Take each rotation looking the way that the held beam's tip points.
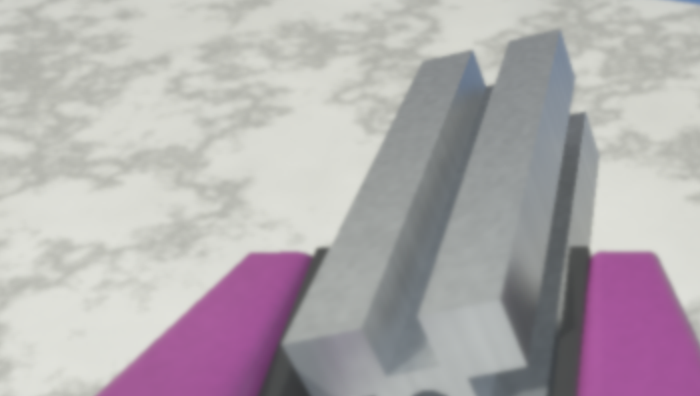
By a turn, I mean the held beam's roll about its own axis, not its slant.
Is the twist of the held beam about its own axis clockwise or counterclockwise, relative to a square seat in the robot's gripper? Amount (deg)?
counterclockwise, 13°

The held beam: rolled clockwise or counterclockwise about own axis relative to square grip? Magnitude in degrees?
counterclockwise, 13°
